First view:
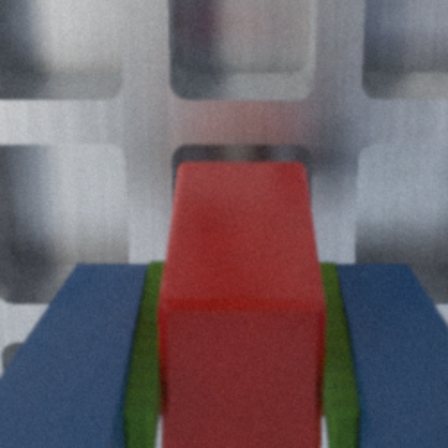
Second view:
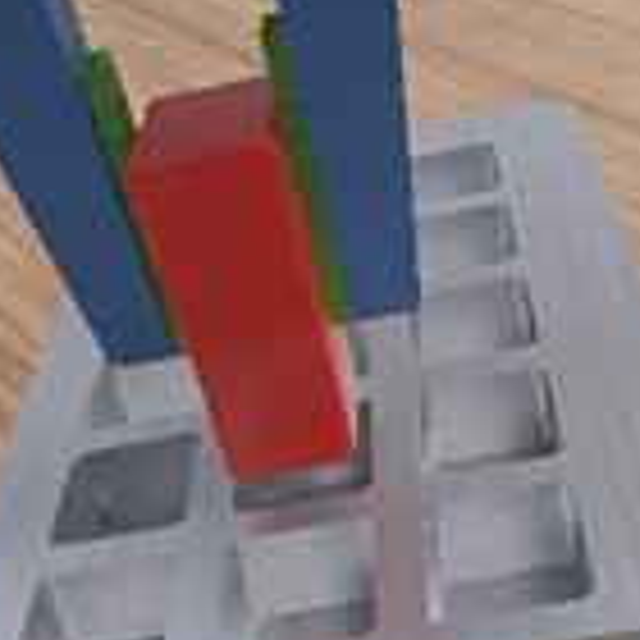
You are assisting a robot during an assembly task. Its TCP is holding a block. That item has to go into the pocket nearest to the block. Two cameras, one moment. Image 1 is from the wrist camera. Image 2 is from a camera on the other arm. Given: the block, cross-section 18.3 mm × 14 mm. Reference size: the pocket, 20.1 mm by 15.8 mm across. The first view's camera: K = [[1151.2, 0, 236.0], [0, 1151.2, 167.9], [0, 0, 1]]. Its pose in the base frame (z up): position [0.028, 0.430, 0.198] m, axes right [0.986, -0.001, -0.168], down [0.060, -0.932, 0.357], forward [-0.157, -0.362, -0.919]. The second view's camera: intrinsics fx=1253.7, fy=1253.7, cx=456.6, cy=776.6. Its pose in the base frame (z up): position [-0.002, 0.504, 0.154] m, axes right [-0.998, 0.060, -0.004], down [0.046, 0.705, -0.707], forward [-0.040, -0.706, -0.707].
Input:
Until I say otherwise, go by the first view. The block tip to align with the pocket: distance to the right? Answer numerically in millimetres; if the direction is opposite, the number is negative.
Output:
0
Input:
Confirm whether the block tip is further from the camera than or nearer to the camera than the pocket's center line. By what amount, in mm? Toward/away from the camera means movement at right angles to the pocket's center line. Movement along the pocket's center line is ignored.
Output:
0 mm
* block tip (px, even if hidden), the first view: (242,235)
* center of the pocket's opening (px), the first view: (241,226)
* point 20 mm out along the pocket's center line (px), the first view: (242,309)
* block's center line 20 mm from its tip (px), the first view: (241,321)
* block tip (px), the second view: (297,432)
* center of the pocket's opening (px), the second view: (303,453)
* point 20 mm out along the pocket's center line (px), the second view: (254,283)
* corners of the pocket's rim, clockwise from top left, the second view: (241,422), (370,397), (373,489), (230,515)
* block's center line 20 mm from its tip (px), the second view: (246,257)
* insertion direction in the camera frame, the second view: [0.17, 0.69, 0.70]
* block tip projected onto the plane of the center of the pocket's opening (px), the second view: (303,454)
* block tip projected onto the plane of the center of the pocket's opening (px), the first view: (241,225)
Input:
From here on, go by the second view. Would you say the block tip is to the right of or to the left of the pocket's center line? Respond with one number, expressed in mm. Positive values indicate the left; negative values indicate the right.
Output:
0
